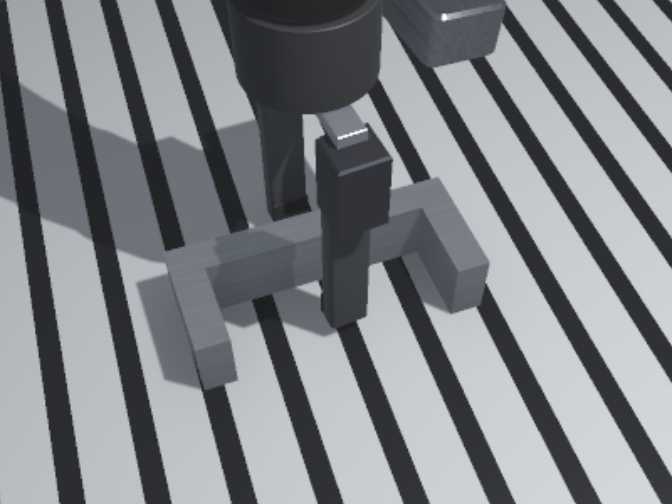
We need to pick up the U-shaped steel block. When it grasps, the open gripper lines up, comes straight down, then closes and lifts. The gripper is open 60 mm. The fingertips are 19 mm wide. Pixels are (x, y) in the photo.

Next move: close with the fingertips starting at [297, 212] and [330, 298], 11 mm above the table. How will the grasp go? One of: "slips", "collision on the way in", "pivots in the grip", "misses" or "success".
success
